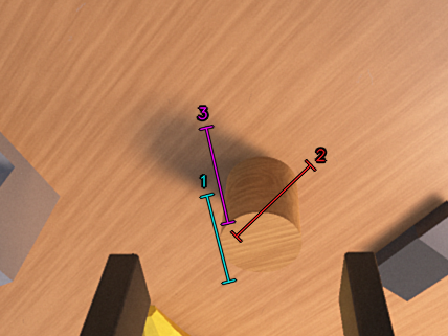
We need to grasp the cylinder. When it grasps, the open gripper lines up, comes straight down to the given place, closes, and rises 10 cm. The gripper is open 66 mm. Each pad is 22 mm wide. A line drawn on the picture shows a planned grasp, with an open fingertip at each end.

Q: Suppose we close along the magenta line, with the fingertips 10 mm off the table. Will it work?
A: No.
